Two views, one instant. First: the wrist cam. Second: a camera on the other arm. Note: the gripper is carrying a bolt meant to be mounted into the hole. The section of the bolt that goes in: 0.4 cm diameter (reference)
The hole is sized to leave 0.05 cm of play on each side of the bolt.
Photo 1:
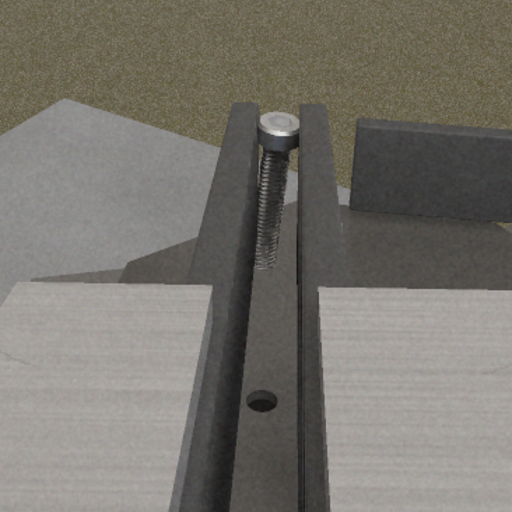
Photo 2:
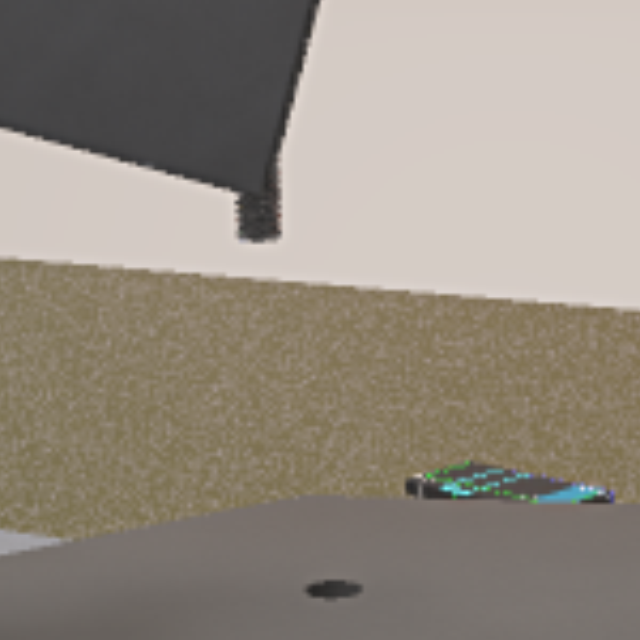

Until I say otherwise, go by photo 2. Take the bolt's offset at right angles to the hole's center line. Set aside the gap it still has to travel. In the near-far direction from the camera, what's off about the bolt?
It's too far from the camera.
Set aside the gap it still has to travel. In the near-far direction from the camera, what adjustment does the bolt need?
Move it nearer the camera.
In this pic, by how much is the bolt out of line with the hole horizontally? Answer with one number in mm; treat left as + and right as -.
+5.9 mm
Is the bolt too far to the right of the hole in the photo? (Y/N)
N
